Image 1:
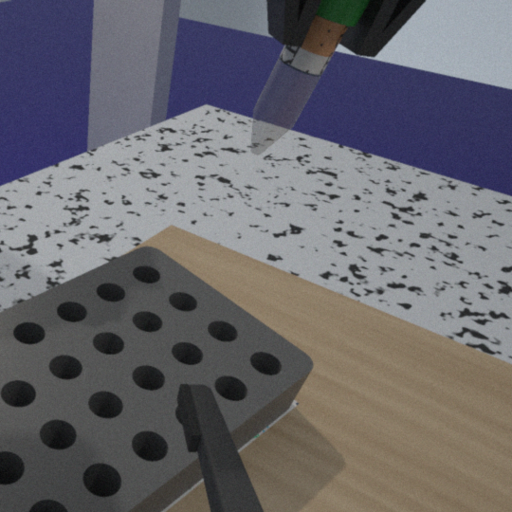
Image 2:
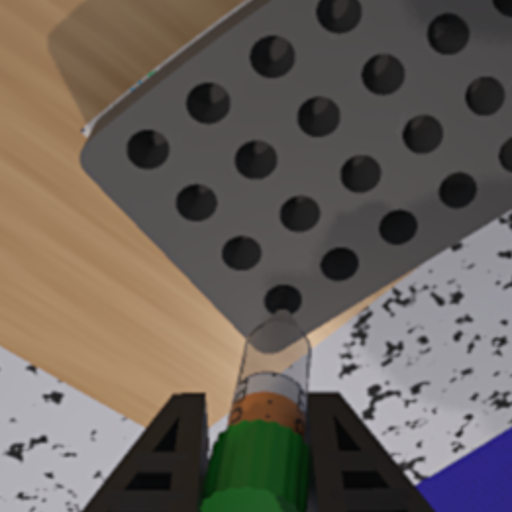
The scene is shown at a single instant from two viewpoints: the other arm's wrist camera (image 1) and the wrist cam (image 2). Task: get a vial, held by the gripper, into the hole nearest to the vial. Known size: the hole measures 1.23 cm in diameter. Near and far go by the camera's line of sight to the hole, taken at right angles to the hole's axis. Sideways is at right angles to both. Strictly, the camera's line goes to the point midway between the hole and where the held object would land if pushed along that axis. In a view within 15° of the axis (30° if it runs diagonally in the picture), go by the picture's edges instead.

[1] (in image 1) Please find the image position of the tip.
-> (255, 152)
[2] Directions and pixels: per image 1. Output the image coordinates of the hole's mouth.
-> (187, 353)
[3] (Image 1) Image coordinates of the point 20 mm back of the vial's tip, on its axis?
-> (292, 81)
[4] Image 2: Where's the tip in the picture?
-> (283, 316)
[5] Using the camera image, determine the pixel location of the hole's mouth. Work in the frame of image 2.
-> (256, 160)
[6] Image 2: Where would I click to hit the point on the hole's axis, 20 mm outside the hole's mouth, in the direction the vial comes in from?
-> (259, 186)
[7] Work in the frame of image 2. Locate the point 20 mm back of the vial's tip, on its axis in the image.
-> (272, 384)
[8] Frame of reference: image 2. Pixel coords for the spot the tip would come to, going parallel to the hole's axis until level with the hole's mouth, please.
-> (259, 160)
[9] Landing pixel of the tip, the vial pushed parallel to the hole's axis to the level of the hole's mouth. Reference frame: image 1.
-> (185, 353)
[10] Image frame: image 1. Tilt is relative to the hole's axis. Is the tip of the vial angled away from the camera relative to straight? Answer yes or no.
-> no
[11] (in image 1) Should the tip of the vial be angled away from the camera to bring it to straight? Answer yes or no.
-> yes
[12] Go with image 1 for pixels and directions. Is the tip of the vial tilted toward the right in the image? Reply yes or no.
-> no
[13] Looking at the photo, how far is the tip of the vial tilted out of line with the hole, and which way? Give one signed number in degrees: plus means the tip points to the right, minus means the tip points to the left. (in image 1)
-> -8°
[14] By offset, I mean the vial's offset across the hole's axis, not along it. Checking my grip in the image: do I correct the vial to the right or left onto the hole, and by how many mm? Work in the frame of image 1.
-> Right, 0.9 mm
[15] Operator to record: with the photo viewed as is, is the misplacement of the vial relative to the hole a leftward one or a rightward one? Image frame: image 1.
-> Leftward
